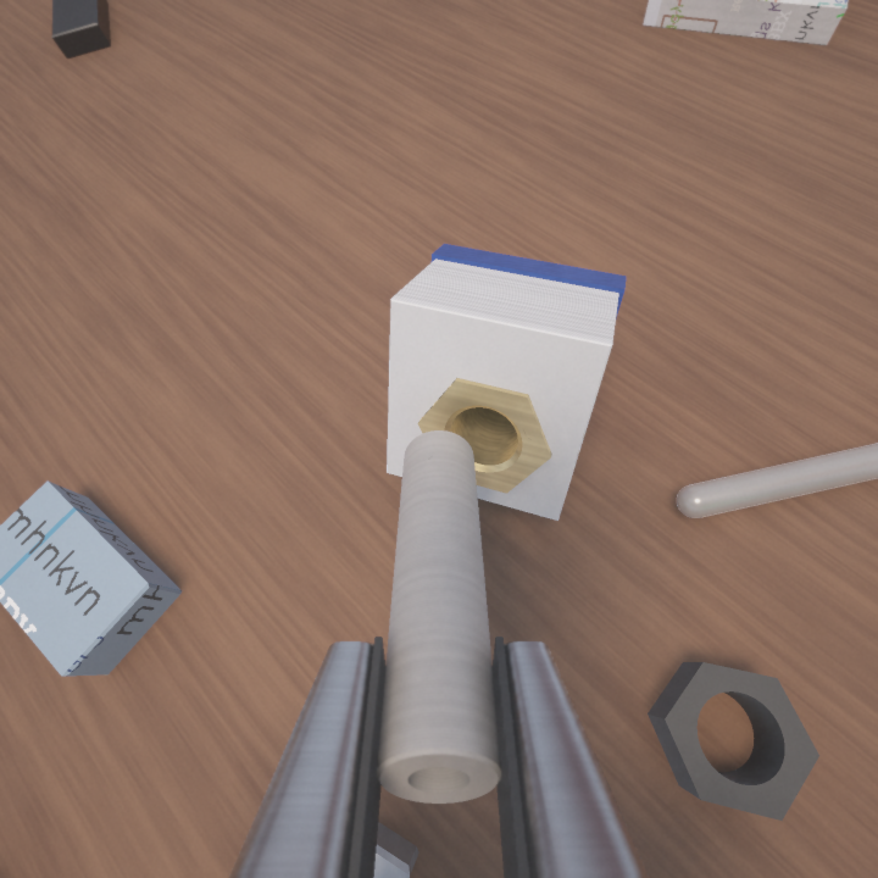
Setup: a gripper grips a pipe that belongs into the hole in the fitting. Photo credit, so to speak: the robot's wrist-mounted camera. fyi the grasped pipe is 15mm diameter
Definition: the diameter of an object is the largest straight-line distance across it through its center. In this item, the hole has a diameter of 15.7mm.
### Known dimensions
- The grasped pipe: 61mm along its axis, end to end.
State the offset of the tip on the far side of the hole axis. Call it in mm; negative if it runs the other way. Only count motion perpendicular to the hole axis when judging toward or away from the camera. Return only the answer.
3
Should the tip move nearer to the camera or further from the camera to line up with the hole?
Nearer
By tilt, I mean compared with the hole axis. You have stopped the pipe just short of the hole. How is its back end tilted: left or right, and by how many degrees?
Right, 17°
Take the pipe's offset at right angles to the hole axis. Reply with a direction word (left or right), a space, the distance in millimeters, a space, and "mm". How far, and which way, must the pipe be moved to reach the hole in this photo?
right 7 mm
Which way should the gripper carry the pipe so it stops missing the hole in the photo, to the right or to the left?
It should carry it to the right.
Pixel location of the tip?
(438, 458)
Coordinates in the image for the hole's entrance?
(482, 440)
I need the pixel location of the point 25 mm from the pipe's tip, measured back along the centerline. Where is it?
(438, 547)
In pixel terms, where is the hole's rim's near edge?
(495, 414)
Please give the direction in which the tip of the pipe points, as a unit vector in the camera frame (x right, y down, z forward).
[0.00, -0.59, 0.81]
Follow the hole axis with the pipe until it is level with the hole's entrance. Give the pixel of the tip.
(451, 435)
